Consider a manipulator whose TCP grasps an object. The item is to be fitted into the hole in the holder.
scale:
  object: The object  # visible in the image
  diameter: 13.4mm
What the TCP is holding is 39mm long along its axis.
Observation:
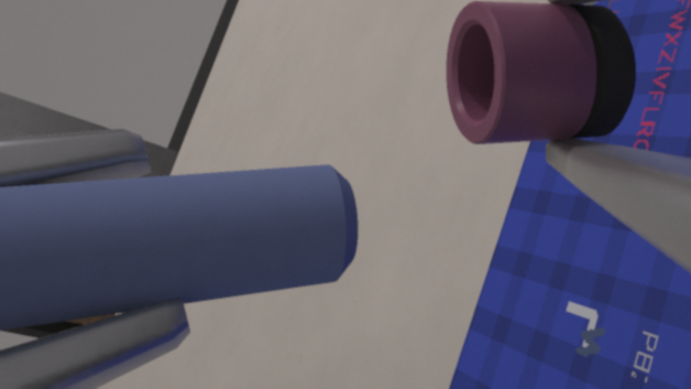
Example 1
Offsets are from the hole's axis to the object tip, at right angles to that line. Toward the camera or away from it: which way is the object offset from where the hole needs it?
Toward

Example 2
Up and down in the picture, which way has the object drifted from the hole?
Down
